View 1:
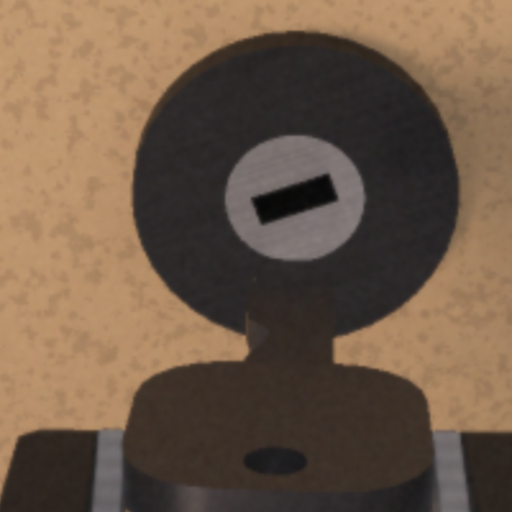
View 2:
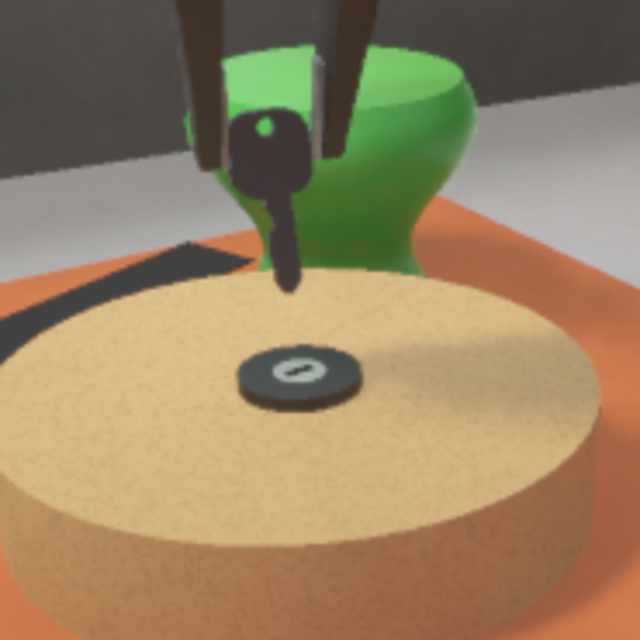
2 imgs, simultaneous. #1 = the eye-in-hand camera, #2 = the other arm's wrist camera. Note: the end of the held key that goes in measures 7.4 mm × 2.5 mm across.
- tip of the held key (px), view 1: [290, 273]
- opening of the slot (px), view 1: [294, 199]
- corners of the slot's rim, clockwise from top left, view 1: [250, 197], [329, 172], [339, 200], [261, 225]
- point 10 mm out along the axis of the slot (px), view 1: [297, 246]
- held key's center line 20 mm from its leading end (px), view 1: [283, 364]
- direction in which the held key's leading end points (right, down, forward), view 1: [0.10, -0.22, 0.97]
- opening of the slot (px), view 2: [299, 370]
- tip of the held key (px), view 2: [288, 293]
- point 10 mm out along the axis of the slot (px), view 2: [297, 334]
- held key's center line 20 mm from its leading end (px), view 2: [276, 211]
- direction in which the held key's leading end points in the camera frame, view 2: [0.10, 0.90, 0.43]
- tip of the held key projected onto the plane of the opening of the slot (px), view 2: [293, 367]
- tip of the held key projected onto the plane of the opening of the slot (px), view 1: [284, 175]
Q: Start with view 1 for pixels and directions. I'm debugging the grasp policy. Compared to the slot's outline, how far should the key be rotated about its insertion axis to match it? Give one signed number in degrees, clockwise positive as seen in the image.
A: -19°
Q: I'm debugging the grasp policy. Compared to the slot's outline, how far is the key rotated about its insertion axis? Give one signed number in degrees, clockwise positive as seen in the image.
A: 19°
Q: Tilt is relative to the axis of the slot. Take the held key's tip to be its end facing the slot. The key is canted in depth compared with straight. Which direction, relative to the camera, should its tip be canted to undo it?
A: Toward the camera
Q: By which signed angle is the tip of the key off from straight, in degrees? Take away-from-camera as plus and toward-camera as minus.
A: +8°
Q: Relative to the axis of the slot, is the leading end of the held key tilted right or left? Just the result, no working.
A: right
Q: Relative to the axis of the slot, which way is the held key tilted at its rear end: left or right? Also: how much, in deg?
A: 2° left
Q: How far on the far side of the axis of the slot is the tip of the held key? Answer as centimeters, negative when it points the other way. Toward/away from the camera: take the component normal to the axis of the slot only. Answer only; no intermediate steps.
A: -0.25
